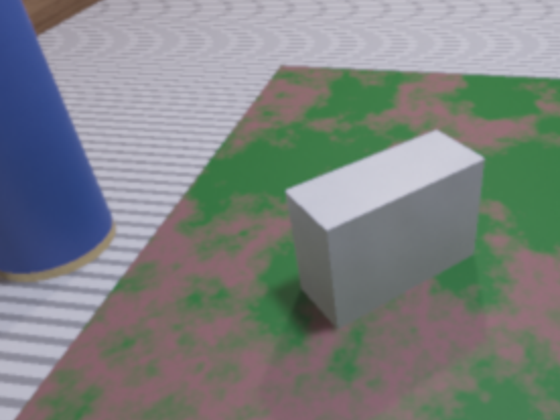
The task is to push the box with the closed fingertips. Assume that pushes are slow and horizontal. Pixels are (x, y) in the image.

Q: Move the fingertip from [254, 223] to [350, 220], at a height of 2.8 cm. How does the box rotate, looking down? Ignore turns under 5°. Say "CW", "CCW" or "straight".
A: CCW
